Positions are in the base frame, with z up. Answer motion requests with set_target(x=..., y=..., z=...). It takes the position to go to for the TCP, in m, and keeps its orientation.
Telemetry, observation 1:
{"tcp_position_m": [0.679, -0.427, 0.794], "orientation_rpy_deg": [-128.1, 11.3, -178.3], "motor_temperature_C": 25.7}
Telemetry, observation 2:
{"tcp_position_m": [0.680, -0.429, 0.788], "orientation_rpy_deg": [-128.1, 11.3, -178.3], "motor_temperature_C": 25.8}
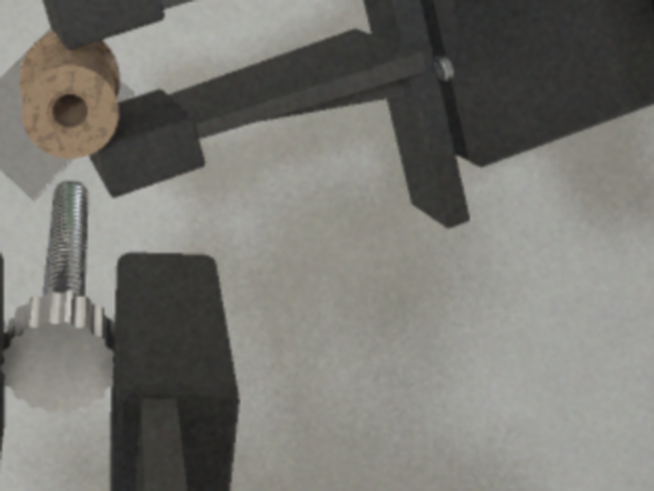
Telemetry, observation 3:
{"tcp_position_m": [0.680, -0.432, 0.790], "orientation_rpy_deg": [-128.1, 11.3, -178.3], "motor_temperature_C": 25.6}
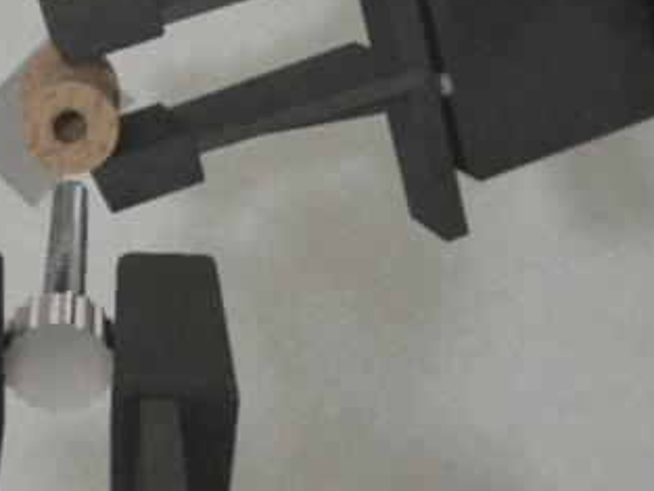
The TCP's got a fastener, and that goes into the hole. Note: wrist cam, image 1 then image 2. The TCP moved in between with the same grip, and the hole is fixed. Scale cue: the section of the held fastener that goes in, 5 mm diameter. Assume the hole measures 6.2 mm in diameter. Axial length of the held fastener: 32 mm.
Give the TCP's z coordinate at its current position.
0.790

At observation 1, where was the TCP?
[0.679, -0.427, 0.794]

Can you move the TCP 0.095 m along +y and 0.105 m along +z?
set_target(x=0.680, y=-0.337, z=0.895)
